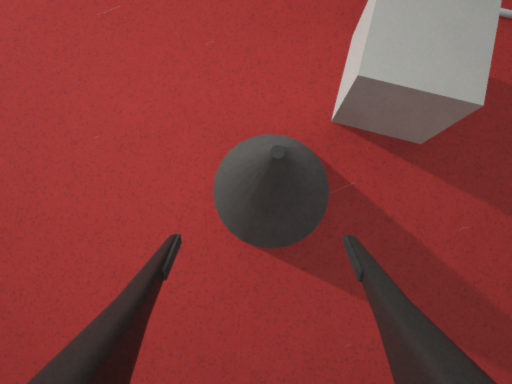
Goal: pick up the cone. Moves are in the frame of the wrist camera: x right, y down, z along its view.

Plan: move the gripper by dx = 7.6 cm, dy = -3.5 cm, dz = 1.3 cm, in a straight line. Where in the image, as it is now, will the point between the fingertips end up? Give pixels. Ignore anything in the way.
(426, 158)

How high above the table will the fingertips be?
5.1 cm

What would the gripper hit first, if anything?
The cone
